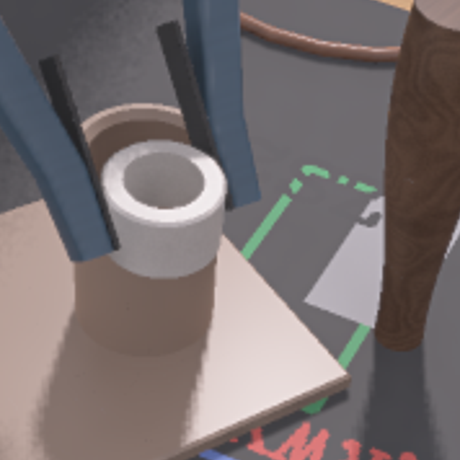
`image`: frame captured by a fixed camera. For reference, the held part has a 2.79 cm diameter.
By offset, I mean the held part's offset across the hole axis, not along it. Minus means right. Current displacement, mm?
-3.7 mm

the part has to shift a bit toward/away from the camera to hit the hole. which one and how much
away, 32.6 mm

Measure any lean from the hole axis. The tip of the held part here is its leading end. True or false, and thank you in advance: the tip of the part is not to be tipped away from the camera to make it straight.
True
